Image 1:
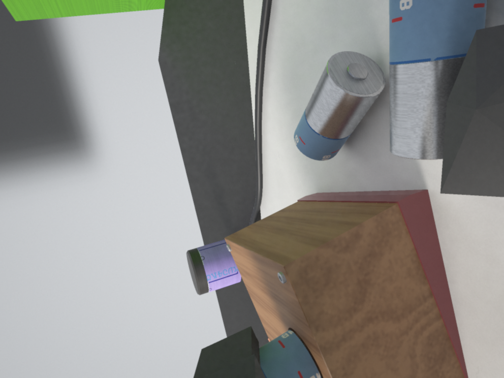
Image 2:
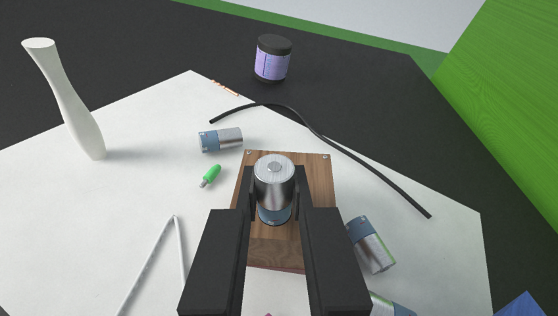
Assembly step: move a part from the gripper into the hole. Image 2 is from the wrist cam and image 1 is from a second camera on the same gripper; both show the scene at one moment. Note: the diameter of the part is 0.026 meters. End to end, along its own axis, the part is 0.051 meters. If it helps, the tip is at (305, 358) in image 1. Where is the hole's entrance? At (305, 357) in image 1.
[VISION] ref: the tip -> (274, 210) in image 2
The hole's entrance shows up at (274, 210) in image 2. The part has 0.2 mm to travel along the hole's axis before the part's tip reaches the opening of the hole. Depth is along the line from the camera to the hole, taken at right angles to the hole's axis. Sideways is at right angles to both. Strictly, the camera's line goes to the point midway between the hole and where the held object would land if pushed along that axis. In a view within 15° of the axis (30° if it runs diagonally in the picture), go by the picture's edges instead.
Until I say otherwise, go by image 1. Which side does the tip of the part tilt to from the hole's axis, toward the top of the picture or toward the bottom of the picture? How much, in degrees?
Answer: 0°
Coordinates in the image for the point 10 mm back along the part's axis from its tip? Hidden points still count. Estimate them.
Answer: (285, 370)
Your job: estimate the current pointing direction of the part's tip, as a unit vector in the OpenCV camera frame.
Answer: [0.87, -0.40, 0.27]
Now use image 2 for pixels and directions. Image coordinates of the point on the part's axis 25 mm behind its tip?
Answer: (274, 191)
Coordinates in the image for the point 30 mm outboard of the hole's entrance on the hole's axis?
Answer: (274, 187)
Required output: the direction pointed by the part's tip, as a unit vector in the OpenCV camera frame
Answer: [-0.01, 0.71, 0.71]
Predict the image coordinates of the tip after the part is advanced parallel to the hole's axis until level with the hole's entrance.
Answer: (274, 210)
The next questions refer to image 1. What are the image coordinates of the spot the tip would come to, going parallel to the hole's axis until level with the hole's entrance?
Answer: (305, 357)
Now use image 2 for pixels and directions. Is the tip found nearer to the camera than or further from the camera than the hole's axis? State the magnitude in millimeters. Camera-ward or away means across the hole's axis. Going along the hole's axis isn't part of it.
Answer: 0.0 mm
